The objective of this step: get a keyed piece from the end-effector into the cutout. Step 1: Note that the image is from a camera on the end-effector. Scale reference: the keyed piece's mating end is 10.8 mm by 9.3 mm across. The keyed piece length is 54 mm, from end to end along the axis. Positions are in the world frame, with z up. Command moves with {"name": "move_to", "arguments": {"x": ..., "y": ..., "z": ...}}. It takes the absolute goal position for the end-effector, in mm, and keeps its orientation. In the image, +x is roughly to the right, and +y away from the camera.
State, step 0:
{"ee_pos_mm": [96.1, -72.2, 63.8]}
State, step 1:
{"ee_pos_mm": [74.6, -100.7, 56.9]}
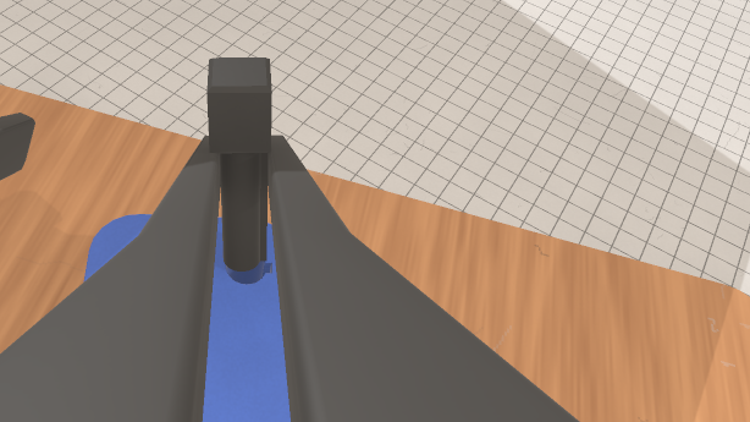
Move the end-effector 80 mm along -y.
{"name": "move_to", "arguments": {"x": 74.6, "y": -180.7, "z": 56.9}}
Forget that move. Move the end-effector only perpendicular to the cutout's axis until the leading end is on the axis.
{"name": "move_to", "arguments": {"x": 75.7, "y": -102.5, "z": 56.9}}
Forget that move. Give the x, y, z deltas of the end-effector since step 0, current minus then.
[-21.5, -28.5, -6.9]
